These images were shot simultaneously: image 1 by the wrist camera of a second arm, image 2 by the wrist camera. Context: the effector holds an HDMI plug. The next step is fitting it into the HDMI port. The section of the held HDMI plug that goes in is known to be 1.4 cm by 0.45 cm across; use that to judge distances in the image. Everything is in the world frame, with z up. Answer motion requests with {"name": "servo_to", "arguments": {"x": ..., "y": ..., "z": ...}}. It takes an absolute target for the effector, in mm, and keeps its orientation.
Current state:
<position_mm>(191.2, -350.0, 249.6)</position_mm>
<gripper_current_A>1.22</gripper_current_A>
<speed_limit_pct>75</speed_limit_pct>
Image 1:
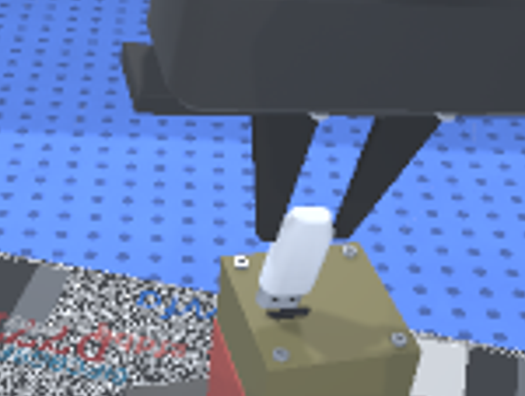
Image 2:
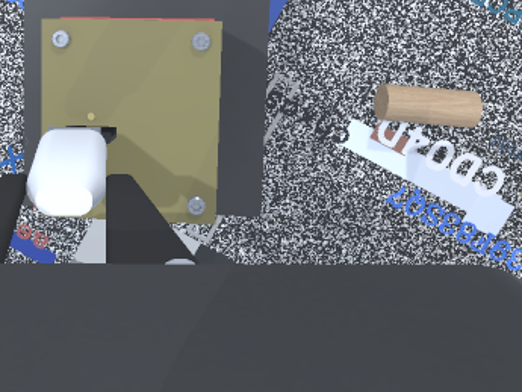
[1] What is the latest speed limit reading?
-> 75%
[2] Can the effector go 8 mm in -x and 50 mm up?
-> {"name": "servo_to", "arguments": {"x": 183.2, "y": -350.0, "z": 299.6}}
